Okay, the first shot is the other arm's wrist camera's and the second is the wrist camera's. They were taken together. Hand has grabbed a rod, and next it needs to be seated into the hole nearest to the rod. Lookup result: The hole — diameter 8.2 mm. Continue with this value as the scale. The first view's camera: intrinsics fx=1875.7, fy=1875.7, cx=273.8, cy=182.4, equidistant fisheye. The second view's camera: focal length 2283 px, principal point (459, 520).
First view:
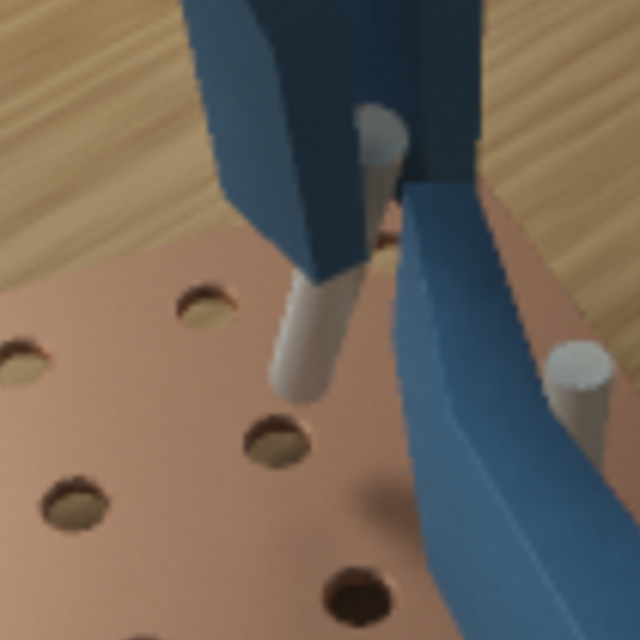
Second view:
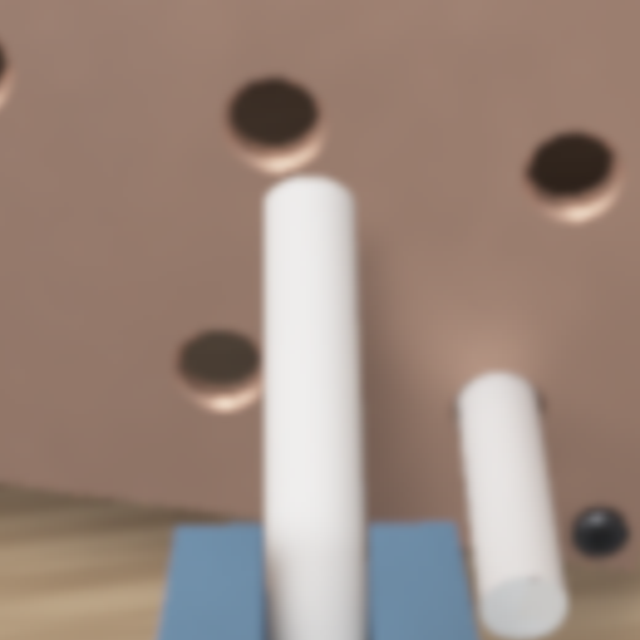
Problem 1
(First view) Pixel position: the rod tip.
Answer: (300, 377)
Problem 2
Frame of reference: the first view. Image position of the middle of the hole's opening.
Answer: (279, 441)
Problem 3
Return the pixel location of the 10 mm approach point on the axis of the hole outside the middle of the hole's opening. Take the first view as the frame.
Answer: (274, 388)
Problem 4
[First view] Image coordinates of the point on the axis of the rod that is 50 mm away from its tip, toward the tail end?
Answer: (365, 154)
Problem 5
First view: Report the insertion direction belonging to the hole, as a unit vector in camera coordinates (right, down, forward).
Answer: [0.05, 0.77, 0.64]
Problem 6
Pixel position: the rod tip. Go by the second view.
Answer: (309, 206)
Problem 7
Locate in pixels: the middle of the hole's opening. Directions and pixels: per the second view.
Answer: (274, 123)
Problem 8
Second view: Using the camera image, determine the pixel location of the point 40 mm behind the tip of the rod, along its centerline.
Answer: (317, 622)
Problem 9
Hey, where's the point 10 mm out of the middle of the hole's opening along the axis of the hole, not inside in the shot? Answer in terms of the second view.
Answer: (274, 184)
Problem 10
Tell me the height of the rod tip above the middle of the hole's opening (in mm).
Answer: 11.3 mm
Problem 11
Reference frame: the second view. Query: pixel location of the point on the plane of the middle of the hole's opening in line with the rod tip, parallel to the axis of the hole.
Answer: (307, 137)
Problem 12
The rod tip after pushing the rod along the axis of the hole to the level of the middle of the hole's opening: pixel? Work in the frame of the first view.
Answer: (304, 438)
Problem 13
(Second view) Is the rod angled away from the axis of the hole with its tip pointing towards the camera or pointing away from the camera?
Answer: towards
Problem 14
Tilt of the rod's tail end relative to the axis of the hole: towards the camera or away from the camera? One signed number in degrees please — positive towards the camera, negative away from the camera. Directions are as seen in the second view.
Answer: -19
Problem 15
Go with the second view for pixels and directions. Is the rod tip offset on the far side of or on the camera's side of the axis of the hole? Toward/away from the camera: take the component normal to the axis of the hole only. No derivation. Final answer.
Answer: far side
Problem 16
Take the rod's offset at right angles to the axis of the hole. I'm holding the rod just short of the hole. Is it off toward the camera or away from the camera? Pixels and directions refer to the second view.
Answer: It's off away from the camera.
